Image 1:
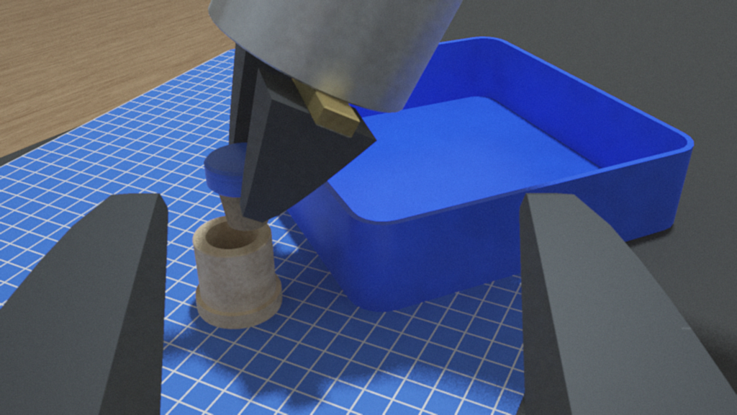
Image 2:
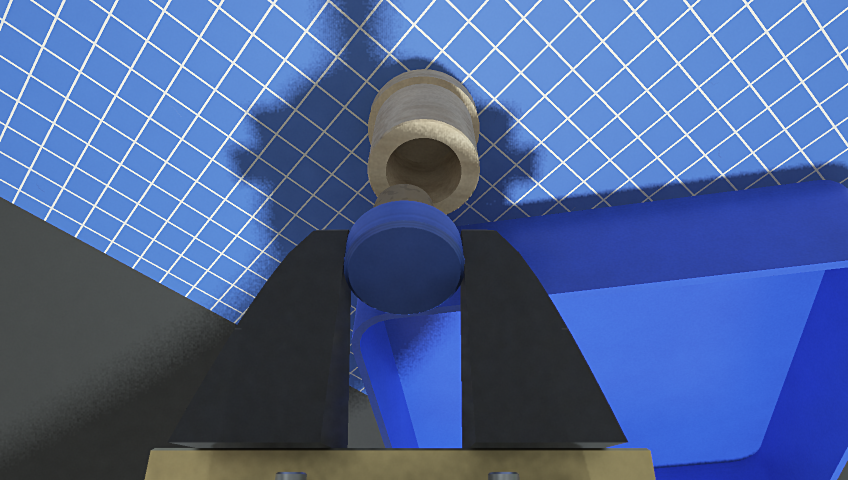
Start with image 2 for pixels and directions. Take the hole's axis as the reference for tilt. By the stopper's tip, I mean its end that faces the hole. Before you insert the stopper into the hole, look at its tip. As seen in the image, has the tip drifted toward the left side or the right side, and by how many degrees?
The left side, 2.2 degrees
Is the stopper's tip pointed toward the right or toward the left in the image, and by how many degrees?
Toward the left, 2.2°
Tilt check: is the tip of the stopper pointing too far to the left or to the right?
left
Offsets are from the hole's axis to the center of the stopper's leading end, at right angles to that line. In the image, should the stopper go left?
No
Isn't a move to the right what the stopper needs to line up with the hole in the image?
Yes
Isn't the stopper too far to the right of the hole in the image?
No
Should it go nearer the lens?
Yes
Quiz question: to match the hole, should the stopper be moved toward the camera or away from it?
Toward it
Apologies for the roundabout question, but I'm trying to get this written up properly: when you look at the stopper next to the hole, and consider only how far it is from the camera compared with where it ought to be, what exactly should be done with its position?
Move it closer to the camera
